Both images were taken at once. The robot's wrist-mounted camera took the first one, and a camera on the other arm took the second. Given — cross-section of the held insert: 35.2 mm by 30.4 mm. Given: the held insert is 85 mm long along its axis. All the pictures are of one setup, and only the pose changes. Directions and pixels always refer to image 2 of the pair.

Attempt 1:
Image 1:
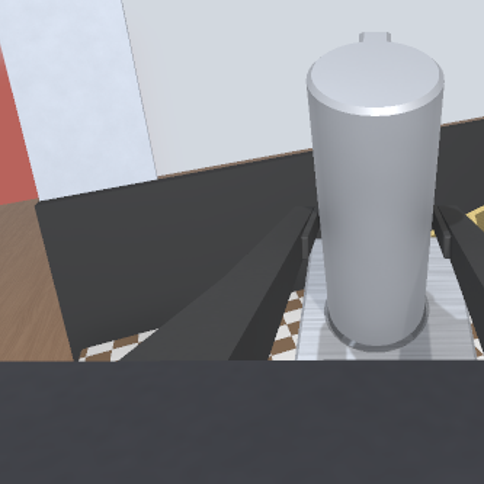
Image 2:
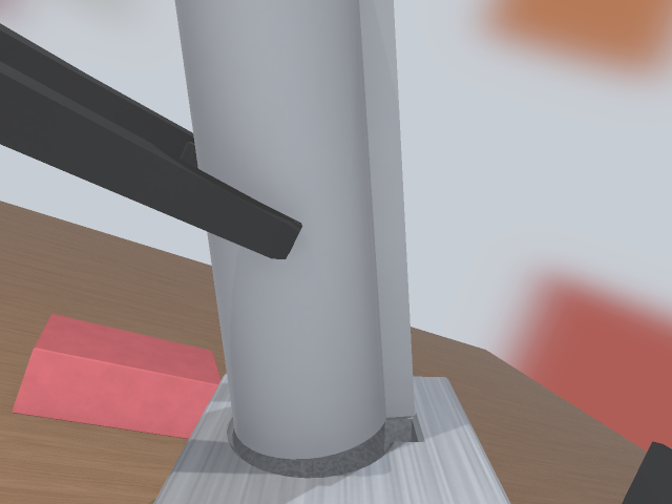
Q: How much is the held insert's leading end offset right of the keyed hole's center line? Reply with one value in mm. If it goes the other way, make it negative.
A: 0
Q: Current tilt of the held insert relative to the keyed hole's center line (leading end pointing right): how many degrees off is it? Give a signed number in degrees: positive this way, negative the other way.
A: 5
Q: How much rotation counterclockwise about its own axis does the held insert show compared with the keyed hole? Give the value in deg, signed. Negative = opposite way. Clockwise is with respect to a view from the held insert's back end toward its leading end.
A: 0
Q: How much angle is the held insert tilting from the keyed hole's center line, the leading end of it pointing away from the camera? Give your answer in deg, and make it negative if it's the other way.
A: 1
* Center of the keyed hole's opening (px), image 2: (312, 424)
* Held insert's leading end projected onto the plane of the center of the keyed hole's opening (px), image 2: (311, 424)
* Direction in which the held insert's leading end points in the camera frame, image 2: [0.08, 0.97, 0.21]

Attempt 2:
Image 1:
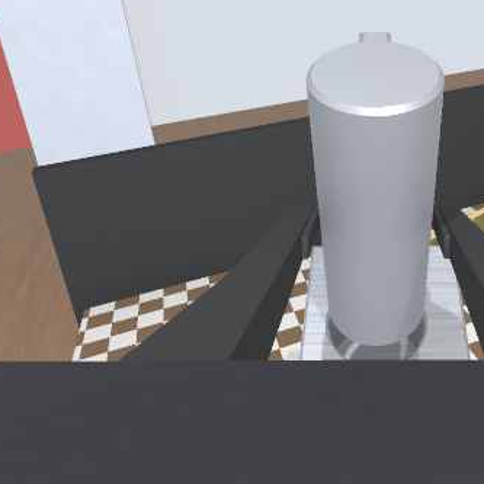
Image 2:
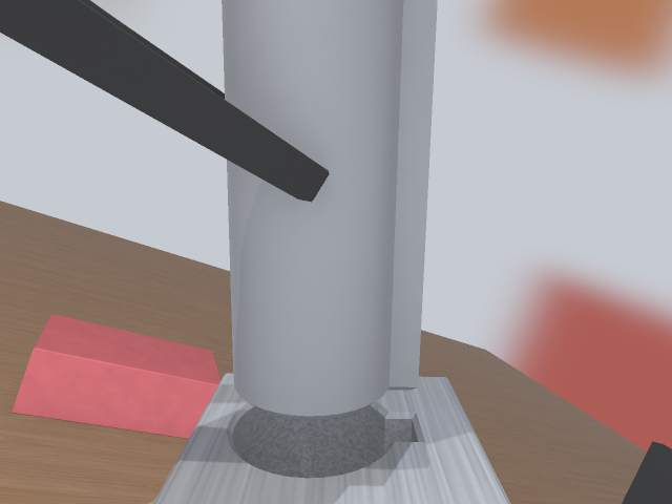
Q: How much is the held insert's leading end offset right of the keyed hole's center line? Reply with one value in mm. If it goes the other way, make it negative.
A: 0
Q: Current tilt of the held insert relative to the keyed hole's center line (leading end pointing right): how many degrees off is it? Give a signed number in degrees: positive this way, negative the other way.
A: 0
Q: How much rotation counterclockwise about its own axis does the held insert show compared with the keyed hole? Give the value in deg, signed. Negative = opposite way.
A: 0
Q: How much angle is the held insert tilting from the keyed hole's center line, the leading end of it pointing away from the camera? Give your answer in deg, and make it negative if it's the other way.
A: 0
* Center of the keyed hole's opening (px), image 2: (312, 424)
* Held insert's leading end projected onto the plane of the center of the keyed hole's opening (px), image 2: (312, 424)
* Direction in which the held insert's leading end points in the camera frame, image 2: [-0.01, 0.98, 0.20]

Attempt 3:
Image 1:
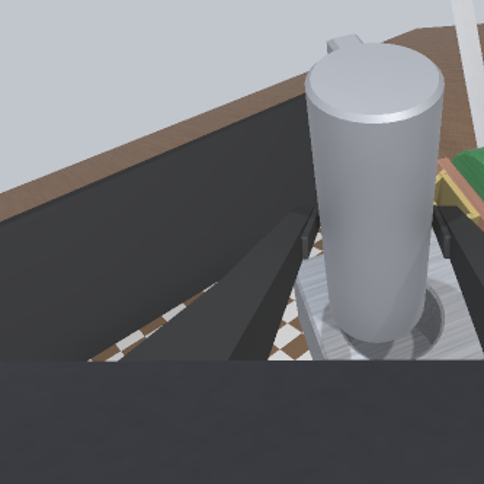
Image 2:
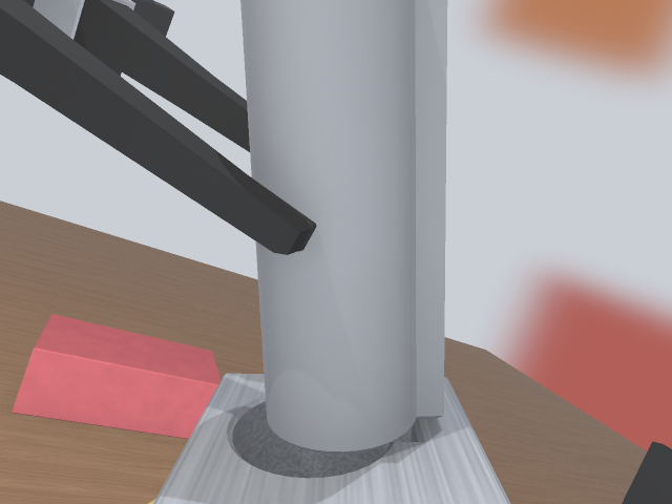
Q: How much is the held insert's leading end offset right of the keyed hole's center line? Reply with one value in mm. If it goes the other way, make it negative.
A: 6
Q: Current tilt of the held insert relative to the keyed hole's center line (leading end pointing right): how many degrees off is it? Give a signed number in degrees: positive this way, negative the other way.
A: 3
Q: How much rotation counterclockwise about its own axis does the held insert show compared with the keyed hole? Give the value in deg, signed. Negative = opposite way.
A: 1
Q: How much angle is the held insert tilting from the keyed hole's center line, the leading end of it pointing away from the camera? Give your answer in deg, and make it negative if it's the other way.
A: -1
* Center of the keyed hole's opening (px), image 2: (312, 424)
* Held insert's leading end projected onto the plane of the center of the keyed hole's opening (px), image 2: (341, 418)
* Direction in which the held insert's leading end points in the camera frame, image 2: [0.03, 0.98, 0.18]

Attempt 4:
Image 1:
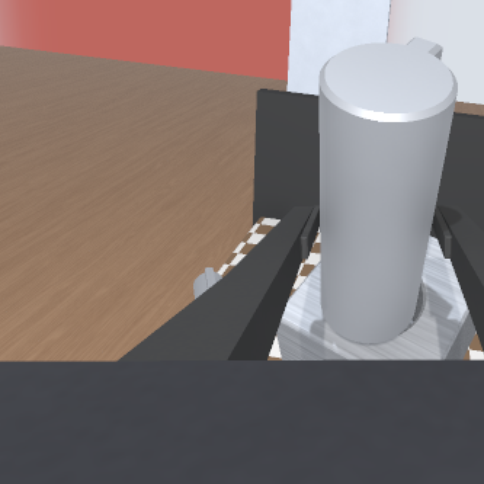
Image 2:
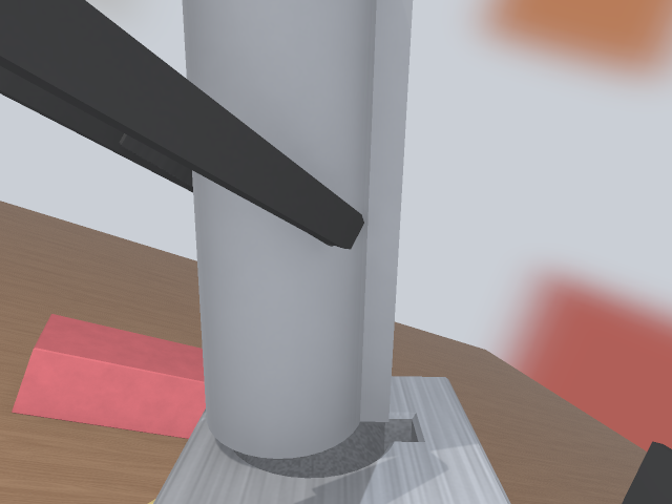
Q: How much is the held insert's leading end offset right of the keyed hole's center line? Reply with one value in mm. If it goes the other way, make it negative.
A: -5
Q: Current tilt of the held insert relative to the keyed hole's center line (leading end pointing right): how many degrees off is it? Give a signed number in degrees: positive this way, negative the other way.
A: 0
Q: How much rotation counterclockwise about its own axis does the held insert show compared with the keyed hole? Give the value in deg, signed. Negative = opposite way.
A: 0
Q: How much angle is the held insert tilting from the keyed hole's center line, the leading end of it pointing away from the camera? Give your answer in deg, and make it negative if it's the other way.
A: 4
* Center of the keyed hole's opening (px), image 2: (312, 424)
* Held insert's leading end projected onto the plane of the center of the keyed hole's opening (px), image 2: (285, 425)
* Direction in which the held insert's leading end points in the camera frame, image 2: [-0.02, 0.96, 0.27]
